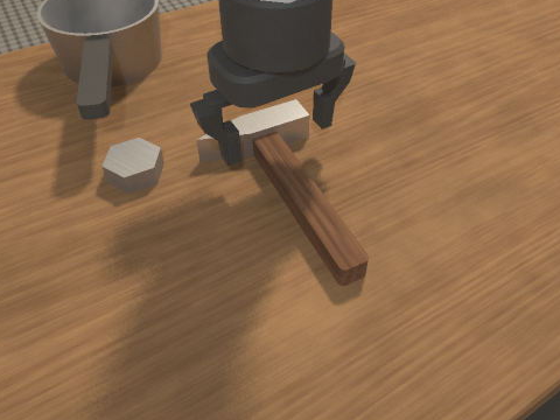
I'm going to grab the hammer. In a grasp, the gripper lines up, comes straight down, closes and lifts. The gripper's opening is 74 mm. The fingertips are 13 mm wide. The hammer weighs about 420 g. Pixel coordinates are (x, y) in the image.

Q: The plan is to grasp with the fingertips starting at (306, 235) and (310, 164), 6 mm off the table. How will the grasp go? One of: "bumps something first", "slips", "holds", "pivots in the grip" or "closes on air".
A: bumps something first
